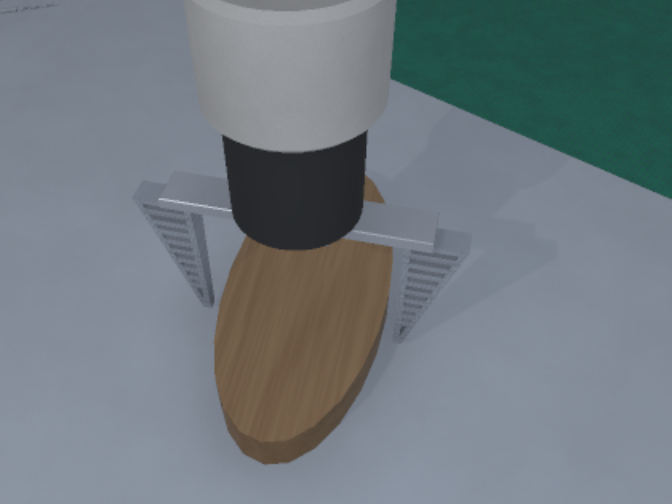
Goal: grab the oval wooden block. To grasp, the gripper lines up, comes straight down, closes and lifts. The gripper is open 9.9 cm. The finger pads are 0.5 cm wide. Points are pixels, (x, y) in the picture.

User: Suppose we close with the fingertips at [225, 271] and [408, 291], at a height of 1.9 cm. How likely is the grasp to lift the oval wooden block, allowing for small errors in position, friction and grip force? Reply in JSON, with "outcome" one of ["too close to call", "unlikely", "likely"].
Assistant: {"outcome": "too close to call"}
